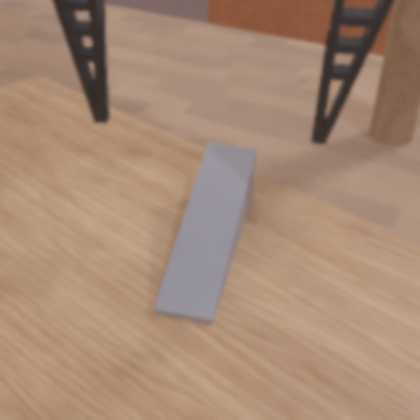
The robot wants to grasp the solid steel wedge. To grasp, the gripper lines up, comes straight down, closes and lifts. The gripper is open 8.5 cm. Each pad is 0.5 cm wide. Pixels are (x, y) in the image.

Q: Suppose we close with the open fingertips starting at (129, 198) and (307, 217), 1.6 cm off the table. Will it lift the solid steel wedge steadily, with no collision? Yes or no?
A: Yes
